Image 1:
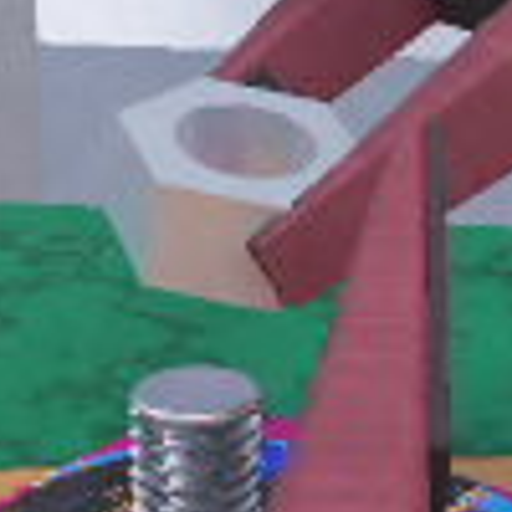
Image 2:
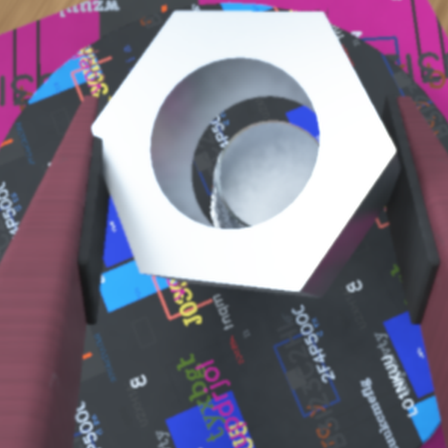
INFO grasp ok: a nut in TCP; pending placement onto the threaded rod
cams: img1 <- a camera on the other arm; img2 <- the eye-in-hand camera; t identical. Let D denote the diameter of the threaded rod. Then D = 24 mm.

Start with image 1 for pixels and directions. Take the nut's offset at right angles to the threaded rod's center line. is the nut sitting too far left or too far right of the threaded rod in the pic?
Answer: too far right
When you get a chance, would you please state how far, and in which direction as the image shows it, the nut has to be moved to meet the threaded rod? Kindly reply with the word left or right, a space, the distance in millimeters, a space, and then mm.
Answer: left 6.3 mm
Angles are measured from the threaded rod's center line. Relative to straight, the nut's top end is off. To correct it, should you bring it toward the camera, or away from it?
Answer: away
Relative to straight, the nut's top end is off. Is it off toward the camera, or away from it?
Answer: toward
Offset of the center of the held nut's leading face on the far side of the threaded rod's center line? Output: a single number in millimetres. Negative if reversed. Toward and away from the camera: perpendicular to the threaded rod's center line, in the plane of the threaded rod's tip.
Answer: -1.9
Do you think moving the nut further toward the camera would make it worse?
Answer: Yes
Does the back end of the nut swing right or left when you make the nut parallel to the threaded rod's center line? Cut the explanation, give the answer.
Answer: Left
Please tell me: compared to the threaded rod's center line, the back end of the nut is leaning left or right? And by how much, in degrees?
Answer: Right, 8°
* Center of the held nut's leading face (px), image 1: (229, 239)
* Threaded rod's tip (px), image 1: (194, 389)
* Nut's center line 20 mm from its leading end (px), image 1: (245, 141)
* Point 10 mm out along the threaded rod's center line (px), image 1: (194, 338)
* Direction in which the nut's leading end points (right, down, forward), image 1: [-0.19, 0.86, 0.48]
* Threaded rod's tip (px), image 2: (274, 176)
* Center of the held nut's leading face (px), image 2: (263, 169)
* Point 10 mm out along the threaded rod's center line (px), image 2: (279, 165)
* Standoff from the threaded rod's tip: 29.2 mm
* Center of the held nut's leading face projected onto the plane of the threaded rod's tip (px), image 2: (252, 200)
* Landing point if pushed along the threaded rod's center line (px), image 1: (229, 393)
